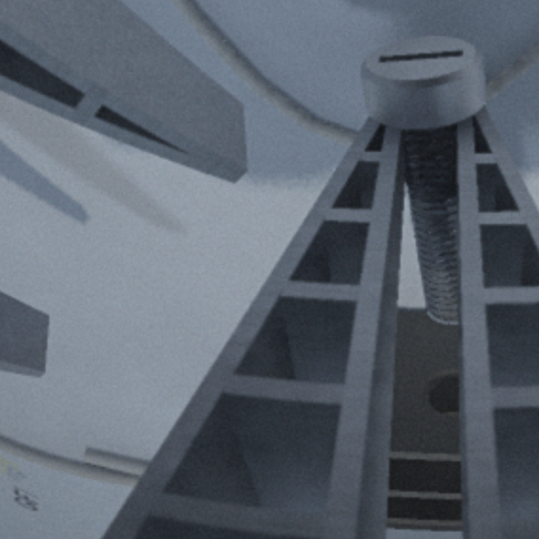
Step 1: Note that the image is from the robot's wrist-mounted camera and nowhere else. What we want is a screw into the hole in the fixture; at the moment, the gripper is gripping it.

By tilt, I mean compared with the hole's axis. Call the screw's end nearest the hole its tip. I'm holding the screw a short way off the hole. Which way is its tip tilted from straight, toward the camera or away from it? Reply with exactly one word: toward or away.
toward
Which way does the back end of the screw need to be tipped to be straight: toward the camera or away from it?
The back end needs to be tipped toward the camera.
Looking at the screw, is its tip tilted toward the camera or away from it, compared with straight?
toward
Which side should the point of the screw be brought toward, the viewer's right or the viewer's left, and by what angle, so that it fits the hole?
The viewer's left, 6°
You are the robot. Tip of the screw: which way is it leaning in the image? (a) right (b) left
a
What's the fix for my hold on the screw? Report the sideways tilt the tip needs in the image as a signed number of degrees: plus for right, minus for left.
-6°
